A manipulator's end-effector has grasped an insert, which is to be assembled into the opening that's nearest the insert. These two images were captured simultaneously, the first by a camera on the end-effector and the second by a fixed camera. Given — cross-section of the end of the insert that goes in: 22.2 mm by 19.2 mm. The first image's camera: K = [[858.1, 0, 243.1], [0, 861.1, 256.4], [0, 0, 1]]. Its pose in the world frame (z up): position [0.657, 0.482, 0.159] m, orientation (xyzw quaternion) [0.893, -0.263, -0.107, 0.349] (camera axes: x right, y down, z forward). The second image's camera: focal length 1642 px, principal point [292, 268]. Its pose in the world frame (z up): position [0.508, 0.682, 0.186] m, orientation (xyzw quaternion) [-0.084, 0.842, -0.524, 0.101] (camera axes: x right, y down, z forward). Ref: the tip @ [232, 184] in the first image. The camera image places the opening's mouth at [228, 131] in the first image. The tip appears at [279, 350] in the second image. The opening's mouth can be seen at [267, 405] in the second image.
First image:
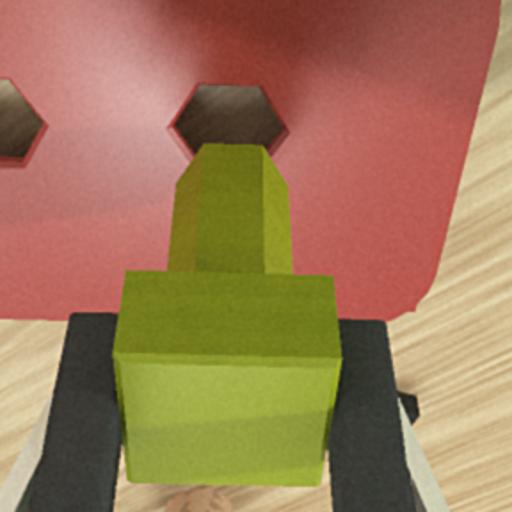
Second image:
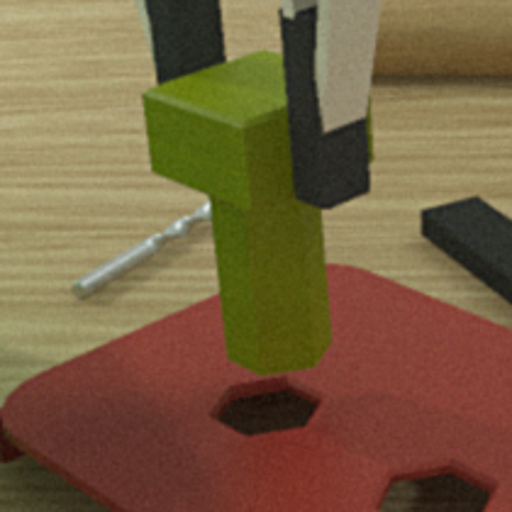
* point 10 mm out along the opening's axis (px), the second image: [263, 363]

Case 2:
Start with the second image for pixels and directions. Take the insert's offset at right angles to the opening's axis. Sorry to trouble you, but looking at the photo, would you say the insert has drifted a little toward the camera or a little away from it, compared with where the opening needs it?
away

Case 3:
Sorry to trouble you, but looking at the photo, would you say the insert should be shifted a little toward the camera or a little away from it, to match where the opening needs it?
toward
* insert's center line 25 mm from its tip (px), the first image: [229, 272]
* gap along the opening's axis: 10.3 mm

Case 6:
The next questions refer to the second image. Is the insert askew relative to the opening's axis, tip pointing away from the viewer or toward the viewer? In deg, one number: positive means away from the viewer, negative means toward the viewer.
0.0
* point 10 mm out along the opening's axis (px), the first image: [227, 161]
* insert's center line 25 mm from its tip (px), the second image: [269, 240]
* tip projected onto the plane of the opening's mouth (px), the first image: [233, 153]
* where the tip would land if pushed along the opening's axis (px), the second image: [284, 393]
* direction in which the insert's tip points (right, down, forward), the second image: [0.08, 0.90, 0.43]
